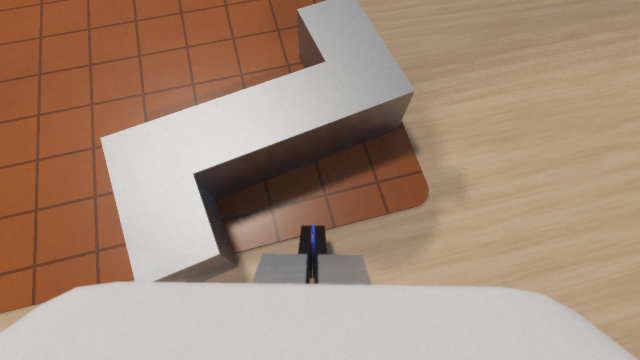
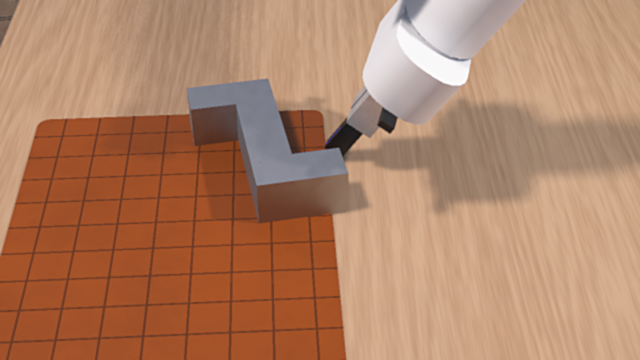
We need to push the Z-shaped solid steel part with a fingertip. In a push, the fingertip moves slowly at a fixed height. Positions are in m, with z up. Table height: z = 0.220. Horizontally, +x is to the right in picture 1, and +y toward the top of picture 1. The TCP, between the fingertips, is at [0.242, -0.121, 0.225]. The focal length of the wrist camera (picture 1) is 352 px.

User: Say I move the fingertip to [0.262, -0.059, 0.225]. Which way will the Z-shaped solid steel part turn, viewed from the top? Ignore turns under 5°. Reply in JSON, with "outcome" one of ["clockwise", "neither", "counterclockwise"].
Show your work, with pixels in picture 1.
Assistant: The push goes from [312, 240] to [354, 117].
In picture 1, it goes mostly up.
The center of mass is at [268, 133]. Projected to the push's height, it's at [271, 144].
The push's line passes right of the center of mass.
Pushing up, right of the center of mass, turns it counterclockwise.
Answer: {"outcome": "counterclockwise"}
